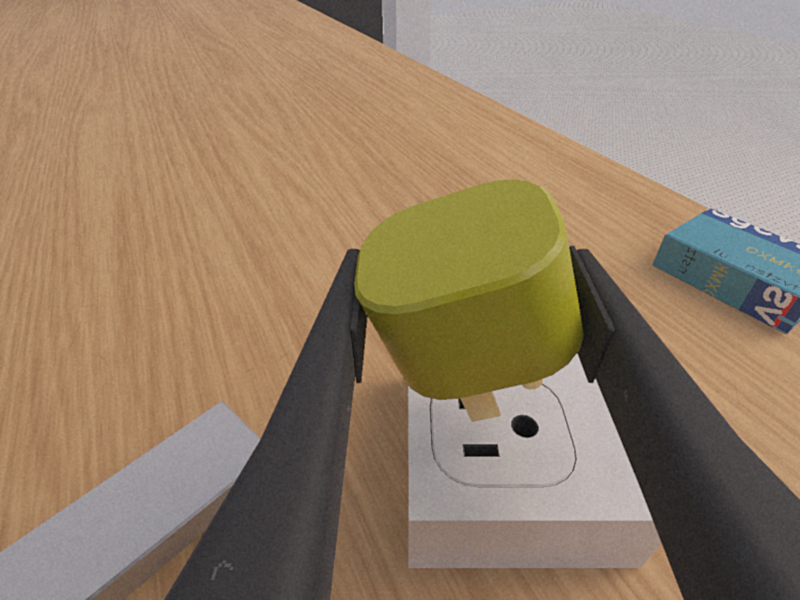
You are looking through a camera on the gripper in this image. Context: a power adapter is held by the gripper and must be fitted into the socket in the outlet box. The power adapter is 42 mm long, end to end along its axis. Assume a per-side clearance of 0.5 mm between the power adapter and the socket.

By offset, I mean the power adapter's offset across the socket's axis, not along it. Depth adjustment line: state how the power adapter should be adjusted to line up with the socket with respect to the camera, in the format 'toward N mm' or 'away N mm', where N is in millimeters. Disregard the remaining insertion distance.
toward 1.3 mm
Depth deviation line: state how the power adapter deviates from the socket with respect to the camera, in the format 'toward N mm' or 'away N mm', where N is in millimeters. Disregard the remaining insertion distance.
away 1.3 mm
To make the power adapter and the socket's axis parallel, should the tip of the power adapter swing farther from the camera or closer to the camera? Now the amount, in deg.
Closer, 7°
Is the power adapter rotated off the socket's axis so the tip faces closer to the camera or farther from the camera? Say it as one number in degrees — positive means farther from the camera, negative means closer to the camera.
7
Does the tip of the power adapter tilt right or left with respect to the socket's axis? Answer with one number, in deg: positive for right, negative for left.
19
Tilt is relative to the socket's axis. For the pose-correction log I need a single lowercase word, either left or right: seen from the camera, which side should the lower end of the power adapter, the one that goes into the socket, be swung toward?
left
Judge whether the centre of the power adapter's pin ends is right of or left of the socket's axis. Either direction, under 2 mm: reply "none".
none
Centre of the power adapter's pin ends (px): [505, 387]
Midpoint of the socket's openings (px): [499, 426]
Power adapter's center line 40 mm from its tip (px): [454, 246]
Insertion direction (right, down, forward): [0.00, 0.76, 0.64]
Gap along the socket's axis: 12.3 mm
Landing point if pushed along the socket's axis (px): [498, 421]
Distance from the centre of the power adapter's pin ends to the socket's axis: 1.4 mm
